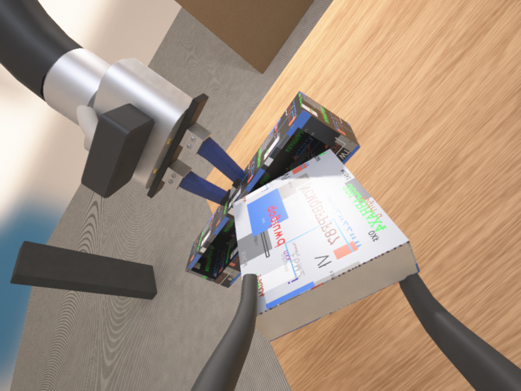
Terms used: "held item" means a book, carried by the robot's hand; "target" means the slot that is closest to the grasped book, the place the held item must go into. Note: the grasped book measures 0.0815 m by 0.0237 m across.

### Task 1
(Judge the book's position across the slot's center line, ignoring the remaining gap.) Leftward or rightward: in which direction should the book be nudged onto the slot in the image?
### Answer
Leftward

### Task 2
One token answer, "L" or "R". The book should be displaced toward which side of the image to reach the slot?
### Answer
L

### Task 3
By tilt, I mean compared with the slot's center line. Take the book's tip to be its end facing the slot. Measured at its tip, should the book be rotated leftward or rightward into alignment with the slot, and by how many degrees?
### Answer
Rightward, 11°

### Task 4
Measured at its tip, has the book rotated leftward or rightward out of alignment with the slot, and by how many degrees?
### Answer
Leftward, 11°

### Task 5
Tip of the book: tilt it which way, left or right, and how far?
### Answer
11° to the right

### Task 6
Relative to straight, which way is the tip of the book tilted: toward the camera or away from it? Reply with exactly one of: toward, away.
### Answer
away

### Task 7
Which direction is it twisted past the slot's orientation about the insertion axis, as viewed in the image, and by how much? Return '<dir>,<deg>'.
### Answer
clockwise,30

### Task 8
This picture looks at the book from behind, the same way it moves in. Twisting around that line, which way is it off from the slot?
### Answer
Clockwise.

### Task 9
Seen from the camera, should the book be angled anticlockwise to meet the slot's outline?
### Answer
Yes

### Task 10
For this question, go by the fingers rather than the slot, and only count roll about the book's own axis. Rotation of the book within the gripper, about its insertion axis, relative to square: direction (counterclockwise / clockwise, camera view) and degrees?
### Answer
counterclockwise, 27°

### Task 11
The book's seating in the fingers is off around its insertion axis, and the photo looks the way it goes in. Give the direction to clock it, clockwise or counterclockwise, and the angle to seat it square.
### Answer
clockwise, 27°

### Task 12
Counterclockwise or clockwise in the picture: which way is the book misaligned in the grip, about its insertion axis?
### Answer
counterclockwise
